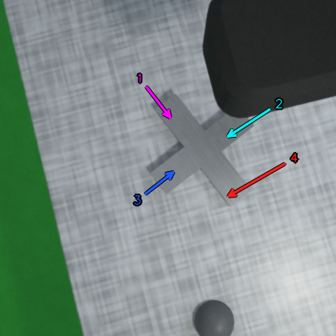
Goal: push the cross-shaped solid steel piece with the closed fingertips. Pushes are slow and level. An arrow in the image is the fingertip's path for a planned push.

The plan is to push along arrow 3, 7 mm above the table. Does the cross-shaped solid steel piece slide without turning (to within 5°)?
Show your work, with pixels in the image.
The push goes from [145, 193] to [172, 172].
In the image, it goes mostly right.
The center of mass is at [202, 149].
The push's line passes through the center of mass.
Pushing right, through the center of mass, slides it with almost no turn.
Answer: Yes
